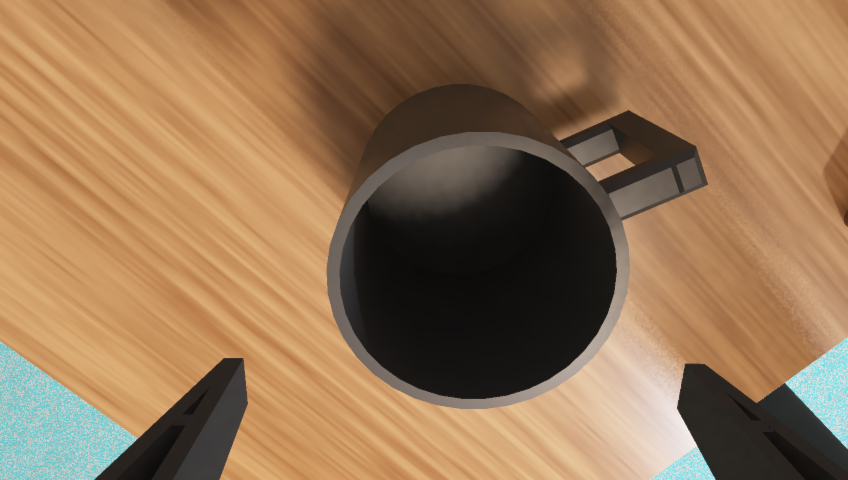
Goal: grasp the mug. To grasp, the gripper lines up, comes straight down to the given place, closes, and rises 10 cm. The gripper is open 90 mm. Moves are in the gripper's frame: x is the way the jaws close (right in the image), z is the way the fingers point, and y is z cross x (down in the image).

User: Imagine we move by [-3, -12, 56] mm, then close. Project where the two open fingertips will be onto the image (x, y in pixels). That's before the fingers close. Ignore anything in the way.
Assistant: [283, 231] and [602, 236]

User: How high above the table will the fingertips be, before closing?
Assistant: 84 mm

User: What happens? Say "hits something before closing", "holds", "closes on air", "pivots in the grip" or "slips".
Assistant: hits something before closing

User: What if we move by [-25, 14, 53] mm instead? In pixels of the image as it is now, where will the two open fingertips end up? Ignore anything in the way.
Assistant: [210, 319] and [519, 323]

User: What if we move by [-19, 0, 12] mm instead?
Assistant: [171, 351] and [575, 355]
